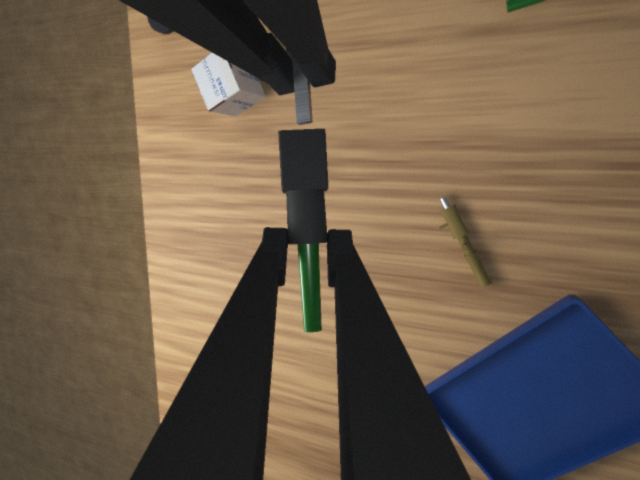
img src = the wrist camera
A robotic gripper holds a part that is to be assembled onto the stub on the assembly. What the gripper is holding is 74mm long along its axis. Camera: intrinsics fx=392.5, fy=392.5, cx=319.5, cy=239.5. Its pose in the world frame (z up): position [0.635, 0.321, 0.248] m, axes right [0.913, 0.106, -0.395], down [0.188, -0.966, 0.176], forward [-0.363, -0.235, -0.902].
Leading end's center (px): (301, 133)
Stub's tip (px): (304, 123)
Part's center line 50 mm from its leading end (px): (309, 267)
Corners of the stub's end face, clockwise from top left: (298, 124), (309, 122), (311, 123), (300, 125)
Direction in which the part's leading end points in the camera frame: [-0.05, -1.00, -0.03]
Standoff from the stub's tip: 0.26 cm
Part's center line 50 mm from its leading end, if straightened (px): (311, 267)
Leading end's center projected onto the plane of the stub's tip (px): (301, 126)

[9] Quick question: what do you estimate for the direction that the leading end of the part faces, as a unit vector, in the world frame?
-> [-0.22, 0.97, -0.12]

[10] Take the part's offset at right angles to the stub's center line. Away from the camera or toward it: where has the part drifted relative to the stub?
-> Away from it

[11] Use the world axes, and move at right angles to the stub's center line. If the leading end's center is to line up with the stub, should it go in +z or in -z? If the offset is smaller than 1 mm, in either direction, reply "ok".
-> +z

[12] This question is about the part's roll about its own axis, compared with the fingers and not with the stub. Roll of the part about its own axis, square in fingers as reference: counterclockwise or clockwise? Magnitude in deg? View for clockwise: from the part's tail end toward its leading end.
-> 0°

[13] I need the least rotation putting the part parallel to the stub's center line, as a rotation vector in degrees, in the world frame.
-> [0, 0, 1]

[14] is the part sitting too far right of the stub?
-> no

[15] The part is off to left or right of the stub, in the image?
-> Left

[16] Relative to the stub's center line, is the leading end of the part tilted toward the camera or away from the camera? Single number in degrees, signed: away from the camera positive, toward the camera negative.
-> 0

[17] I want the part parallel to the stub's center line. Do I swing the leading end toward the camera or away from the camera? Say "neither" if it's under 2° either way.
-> neither

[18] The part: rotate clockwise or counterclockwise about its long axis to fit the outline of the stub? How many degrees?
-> Counterclockwise, 26°

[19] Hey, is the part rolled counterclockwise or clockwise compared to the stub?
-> Clockwise
